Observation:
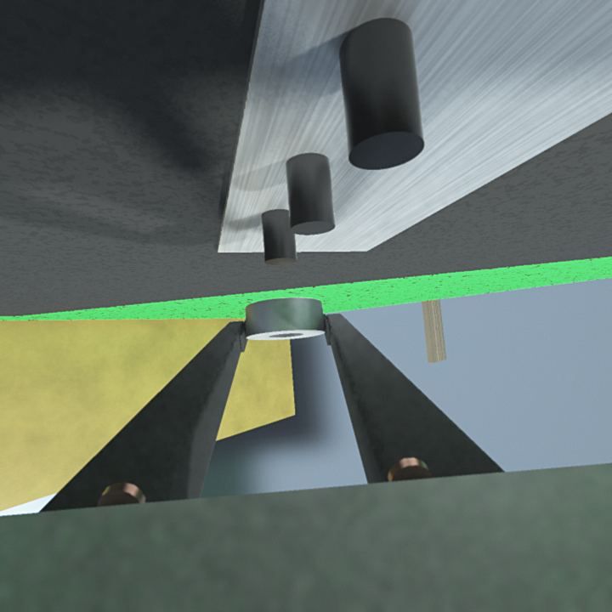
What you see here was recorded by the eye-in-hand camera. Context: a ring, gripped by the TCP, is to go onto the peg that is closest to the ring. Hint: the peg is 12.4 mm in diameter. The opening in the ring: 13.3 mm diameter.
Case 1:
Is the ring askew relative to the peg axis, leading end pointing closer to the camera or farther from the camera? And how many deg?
5° farther
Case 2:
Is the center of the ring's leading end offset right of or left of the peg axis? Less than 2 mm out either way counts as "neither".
neither
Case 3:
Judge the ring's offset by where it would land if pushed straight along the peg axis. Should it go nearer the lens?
Yes
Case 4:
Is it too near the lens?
No
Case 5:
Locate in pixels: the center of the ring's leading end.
(283, 305)
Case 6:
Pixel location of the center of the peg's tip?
(281, 261)
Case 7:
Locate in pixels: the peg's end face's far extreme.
(281, 265)
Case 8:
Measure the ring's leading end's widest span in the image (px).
77
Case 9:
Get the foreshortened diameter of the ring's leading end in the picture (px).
14
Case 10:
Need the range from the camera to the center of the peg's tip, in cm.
14.0 cm
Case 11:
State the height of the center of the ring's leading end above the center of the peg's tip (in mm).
16.4
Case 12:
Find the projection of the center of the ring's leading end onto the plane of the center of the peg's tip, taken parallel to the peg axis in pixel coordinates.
(280, 263)
